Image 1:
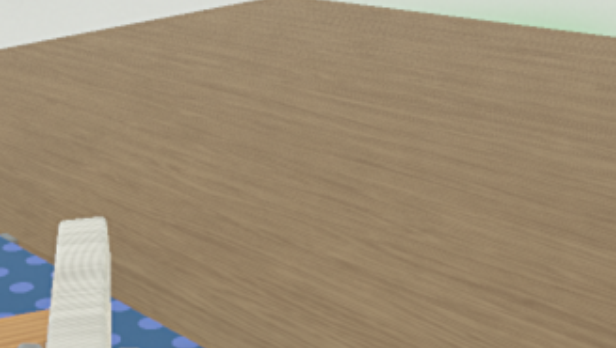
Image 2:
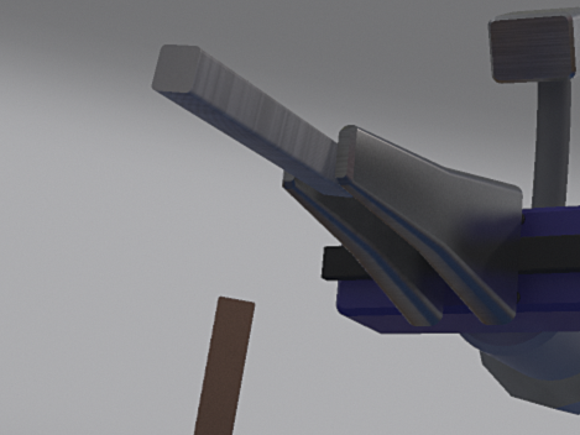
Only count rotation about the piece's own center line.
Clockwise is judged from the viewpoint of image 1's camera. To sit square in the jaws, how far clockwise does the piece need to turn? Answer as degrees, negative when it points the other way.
9
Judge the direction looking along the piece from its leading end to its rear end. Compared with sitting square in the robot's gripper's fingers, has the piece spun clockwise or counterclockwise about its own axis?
clockwise
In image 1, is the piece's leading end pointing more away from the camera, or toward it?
away
